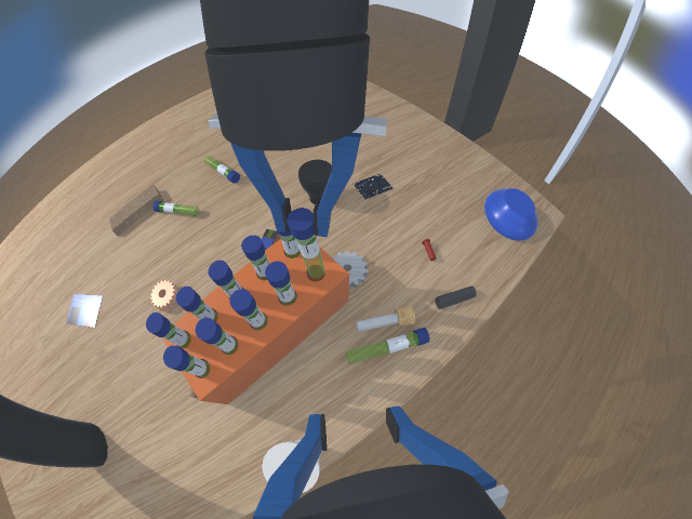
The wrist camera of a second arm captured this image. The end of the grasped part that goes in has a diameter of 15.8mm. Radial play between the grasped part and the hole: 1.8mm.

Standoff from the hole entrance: 7.3 mm
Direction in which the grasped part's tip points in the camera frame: [0.03, 0.41, 0.91]
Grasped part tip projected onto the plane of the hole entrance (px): (317, 274)
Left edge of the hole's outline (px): (306, 274)

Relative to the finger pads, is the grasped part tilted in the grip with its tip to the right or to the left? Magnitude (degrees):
Right, 1 degree
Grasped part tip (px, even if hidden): (316, 271)

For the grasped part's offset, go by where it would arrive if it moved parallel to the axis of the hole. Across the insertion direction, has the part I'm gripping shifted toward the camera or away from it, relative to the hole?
It has shifted toward the camera.

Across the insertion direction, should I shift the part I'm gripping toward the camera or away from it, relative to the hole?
I should shift it away from the camera.
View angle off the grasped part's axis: 23 degrees

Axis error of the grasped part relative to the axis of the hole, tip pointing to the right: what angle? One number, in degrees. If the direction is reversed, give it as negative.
3

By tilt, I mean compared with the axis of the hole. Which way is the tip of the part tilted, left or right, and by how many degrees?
Right, 3 degrees
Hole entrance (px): (315, 273)

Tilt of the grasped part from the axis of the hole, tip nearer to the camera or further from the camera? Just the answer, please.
Further

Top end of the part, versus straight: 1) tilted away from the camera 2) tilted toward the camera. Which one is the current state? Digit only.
2
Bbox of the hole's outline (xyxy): [306, 264, 325, 281]
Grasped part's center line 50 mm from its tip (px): (309, 248)
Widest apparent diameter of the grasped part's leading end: 14 px
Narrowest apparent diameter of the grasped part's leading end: 13 px
